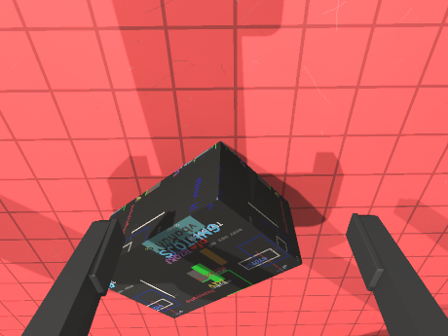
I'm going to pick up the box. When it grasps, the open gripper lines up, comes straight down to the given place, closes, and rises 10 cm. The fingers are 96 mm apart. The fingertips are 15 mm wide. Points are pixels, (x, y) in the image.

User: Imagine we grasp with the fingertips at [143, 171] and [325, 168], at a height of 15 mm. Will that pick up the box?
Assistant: No.
